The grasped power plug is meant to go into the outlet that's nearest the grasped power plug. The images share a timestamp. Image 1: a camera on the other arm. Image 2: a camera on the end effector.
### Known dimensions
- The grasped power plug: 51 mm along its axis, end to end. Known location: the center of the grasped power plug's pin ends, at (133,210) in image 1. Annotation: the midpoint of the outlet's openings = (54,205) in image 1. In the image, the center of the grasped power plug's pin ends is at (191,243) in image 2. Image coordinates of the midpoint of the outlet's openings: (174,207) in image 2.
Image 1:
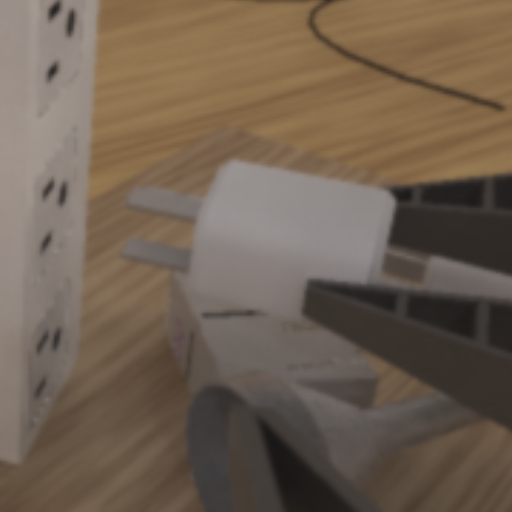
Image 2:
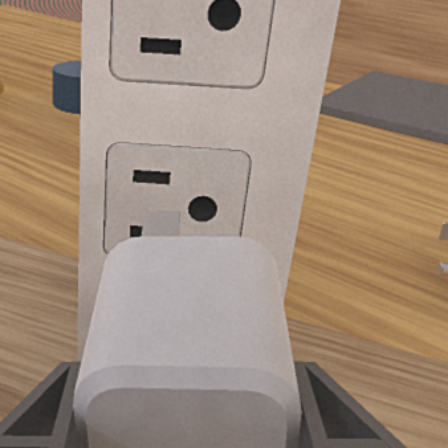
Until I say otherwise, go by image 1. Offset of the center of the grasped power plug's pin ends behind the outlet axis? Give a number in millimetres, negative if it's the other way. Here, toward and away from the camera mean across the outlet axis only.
2.6

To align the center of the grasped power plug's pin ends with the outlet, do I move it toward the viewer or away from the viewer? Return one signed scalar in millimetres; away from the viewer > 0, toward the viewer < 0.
-2.6

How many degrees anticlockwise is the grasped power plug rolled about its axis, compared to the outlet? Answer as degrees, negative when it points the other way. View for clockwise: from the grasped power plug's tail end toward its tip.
5.7

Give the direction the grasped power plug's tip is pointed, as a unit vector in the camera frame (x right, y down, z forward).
[-0.92, -0.21, 0.34]

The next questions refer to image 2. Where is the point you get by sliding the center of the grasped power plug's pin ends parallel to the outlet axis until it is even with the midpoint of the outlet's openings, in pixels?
(190,205)

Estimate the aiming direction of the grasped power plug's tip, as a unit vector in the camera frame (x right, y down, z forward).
[0.10, -0.51, 0.86]

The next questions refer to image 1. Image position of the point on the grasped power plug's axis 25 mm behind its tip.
(251,235)

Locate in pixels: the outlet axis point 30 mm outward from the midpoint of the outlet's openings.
(192,231)

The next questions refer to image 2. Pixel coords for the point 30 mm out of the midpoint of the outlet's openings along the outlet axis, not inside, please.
(173,283)

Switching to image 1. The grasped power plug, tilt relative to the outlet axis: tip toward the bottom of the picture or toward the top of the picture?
Up

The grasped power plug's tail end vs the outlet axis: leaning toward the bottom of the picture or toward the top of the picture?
Down

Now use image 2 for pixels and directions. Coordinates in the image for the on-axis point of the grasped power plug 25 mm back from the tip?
(188,323)

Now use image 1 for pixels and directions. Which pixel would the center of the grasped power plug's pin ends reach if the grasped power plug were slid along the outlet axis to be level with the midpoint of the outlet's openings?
(59,196)

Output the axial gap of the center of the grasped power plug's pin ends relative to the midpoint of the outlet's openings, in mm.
16.5

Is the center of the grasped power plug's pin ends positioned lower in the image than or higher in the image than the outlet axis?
Higher

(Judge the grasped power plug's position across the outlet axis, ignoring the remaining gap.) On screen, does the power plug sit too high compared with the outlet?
Yes

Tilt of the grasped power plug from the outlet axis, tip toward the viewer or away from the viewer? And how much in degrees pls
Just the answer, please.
0.8° away

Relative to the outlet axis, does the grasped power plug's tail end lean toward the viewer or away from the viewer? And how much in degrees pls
0.8° toward
